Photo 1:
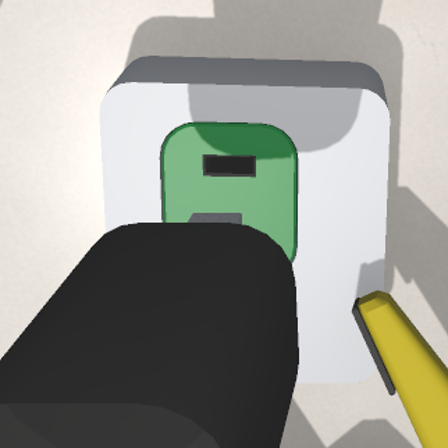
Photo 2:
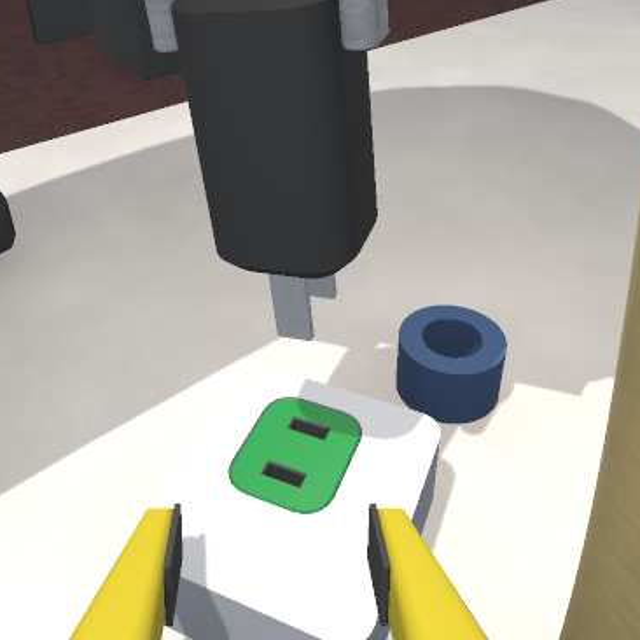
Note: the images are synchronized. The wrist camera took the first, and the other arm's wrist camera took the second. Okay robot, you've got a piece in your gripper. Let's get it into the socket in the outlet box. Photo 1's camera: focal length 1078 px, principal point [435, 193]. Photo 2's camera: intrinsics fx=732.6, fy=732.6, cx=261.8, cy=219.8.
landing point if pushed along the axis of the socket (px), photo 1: [239, 183]
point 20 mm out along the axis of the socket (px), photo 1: [218, 250]
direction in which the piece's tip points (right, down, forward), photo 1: [0.00, -0.33, 0.95]
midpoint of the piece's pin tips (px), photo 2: [308, 316]
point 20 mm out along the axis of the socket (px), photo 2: [294, 376]
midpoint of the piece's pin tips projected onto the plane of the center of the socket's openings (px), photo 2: [310, 440]
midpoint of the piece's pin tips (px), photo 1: [221, 262]
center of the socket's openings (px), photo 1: [230, 203]
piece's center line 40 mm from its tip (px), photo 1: [144, 420]
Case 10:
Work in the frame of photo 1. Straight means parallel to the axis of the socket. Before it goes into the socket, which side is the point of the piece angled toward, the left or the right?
It's angled toward the right.
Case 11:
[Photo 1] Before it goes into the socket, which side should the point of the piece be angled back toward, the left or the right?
It should be angled back toward the left.
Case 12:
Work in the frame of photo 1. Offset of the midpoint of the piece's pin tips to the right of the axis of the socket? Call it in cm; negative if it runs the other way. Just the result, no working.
0.08
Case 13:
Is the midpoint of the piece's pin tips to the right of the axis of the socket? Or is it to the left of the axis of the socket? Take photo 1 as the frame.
right
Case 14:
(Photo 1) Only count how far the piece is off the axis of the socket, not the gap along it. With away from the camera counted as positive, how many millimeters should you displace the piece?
3.8 mm
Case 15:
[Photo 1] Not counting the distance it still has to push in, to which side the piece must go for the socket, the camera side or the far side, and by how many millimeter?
To the far side, 3.8 mm.
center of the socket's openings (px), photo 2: [296, 450]
